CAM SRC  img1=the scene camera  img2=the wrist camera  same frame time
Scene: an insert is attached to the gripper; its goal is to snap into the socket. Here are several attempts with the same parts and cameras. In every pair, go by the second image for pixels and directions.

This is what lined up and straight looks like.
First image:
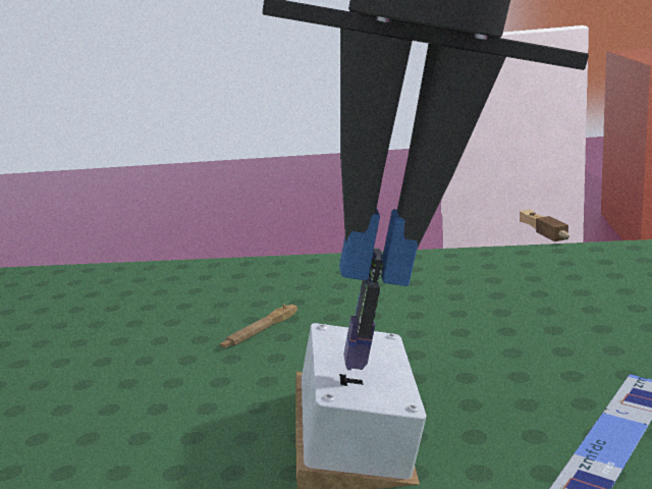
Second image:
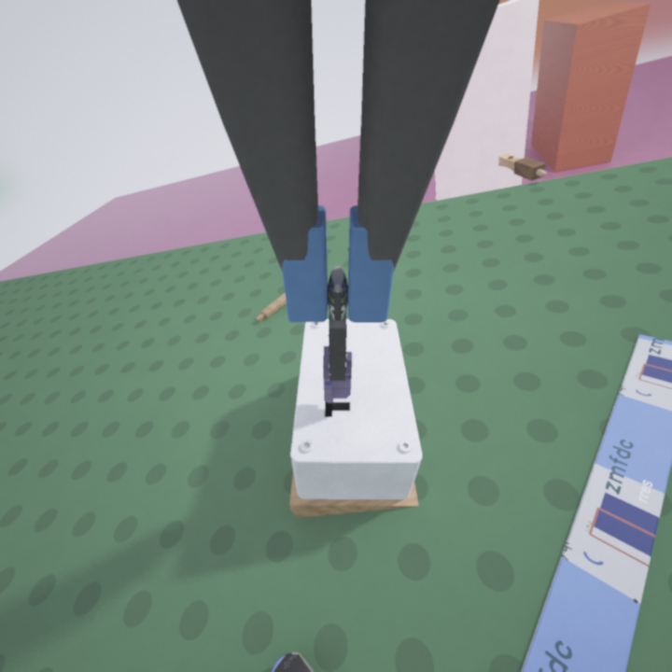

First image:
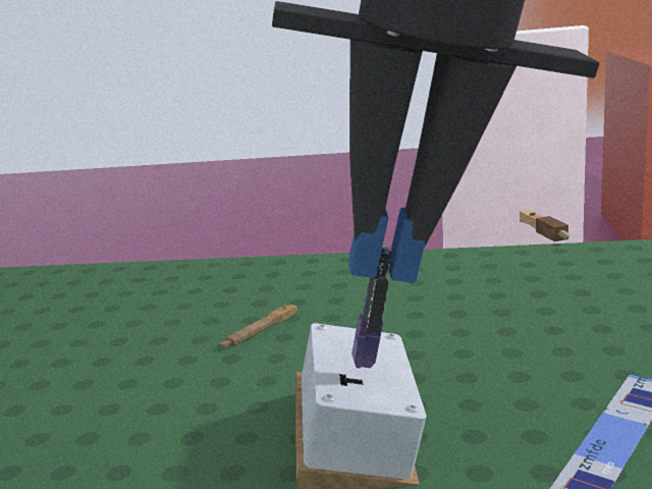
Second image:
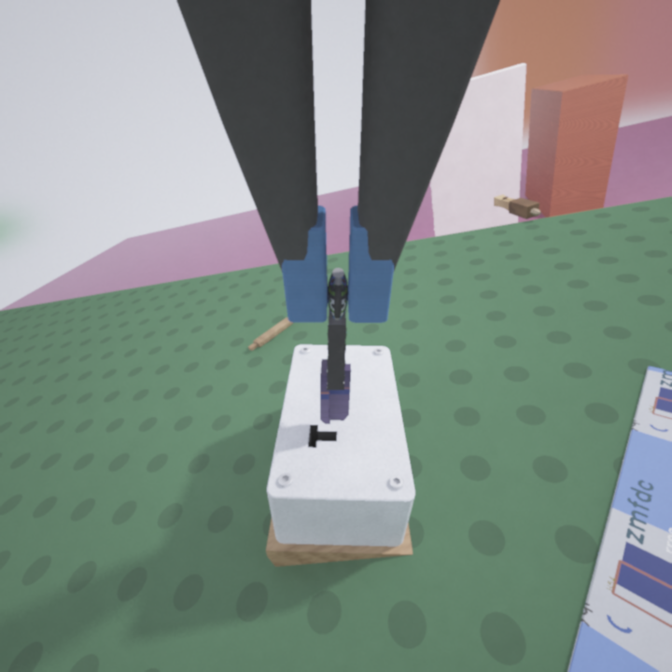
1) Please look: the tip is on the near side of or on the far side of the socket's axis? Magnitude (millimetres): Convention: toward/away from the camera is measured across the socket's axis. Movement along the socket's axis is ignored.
Far side, 3.1 mm
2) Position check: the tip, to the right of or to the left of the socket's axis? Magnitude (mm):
Right, 4.2 mm
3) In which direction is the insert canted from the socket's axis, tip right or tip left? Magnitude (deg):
Left, 1 degree
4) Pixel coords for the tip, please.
(334, 417)

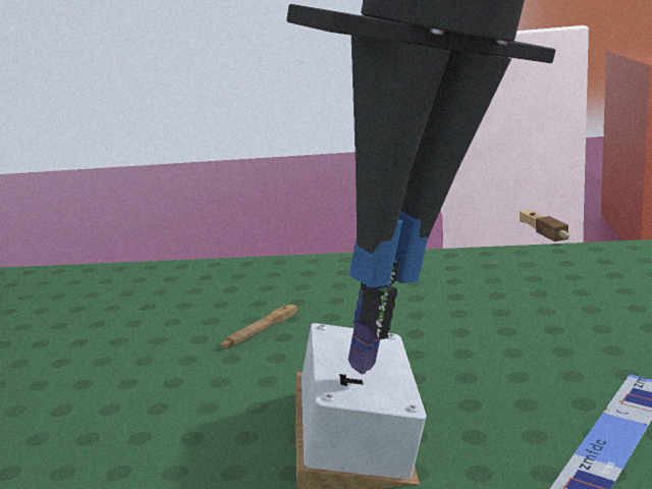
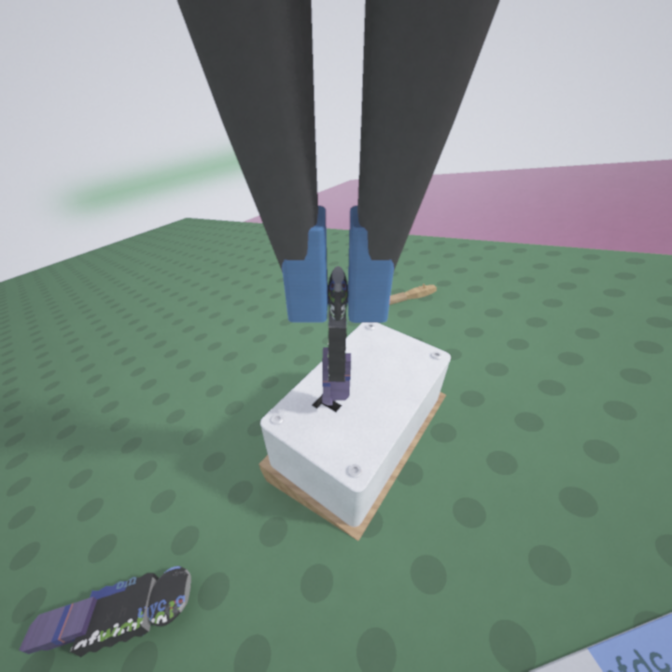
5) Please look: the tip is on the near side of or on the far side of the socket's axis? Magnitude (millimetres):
Near side, 2.3 mm
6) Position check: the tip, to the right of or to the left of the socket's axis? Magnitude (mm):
Right, 2.8 mm
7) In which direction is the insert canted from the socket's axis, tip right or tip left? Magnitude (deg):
0 degrees
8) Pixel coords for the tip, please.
(336, 398)

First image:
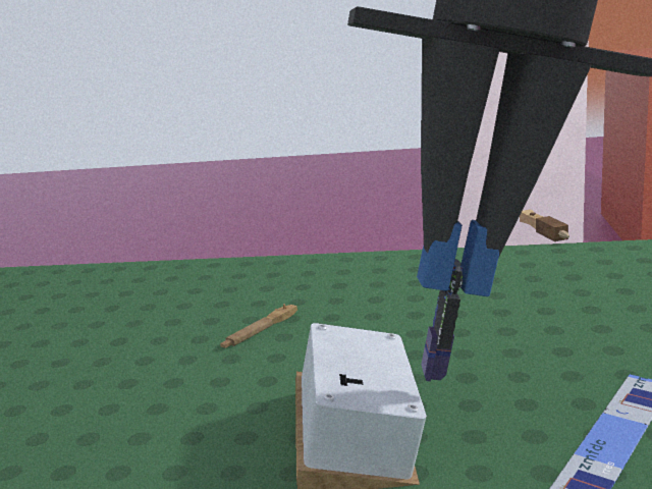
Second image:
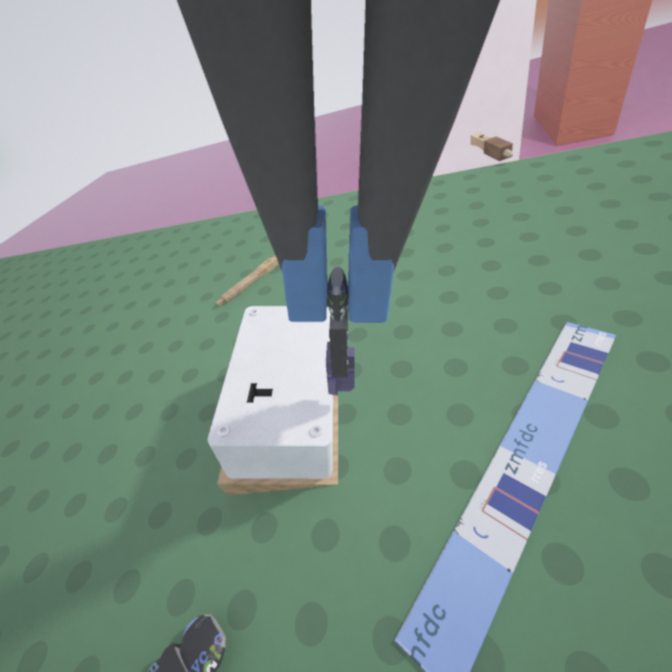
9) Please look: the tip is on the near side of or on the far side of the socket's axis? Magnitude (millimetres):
Near side, 9.8 mm
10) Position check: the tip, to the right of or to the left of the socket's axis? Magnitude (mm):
Right, 31.9 mm
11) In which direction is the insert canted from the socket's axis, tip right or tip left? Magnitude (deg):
Right, 2 degrees
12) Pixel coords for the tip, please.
(341, 388)

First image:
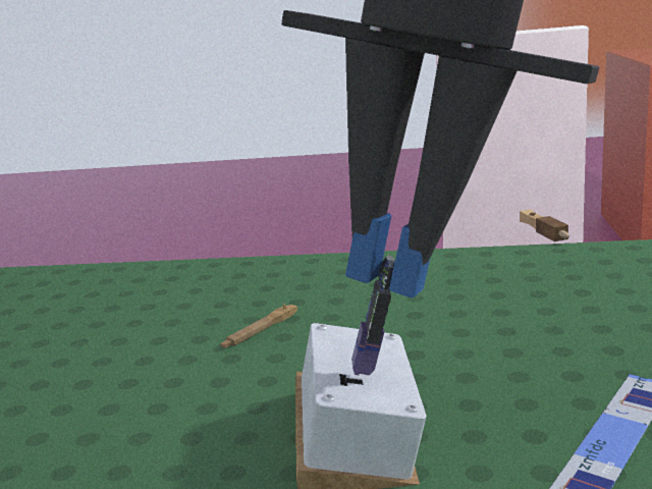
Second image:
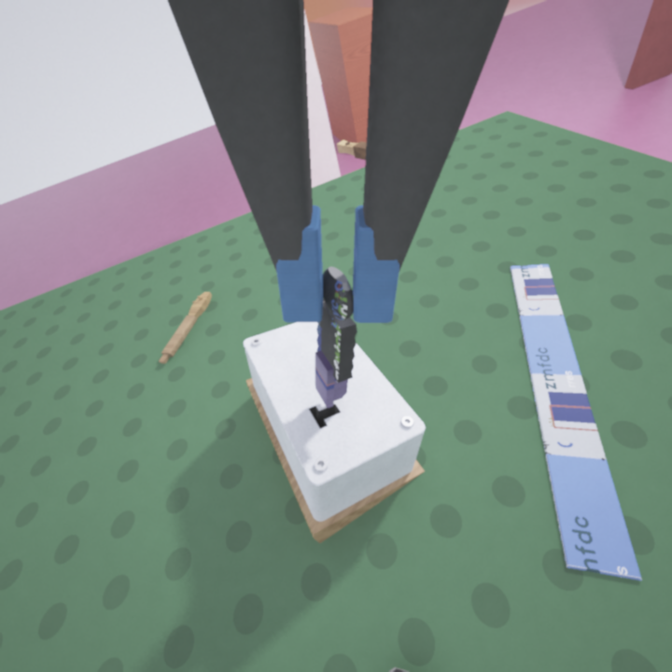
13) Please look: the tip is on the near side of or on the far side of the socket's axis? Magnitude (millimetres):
Far side, 4.4 mm
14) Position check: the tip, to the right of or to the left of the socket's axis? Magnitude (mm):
Right, 2.4 mm
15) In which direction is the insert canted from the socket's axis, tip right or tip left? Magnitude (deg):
Left, 2 degrees
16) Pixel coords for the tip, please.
(332, 398)

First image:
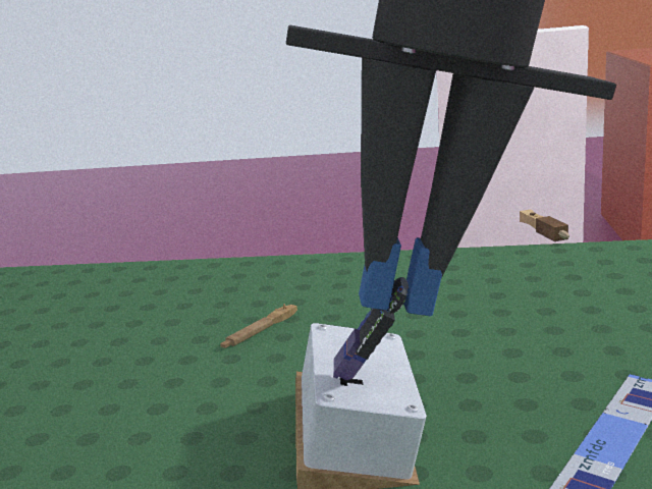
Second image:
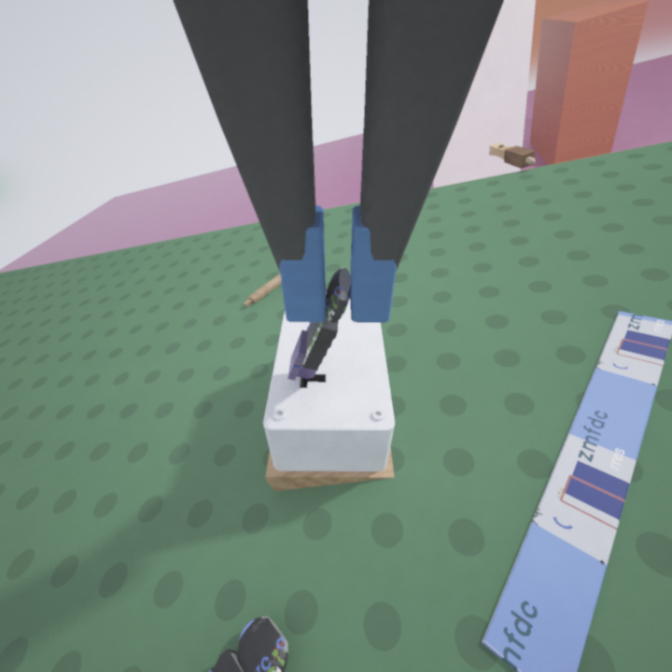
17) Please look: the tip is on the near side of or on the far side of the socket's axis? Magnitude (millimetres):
Far side, 1.2 mm
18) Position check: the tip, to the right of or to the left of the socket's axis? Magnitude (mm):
Left, 5.1 mm
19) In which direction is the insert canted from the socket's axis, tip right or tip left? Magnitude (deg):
Left, 17 degrees
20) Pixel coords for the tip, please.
(299, 374)
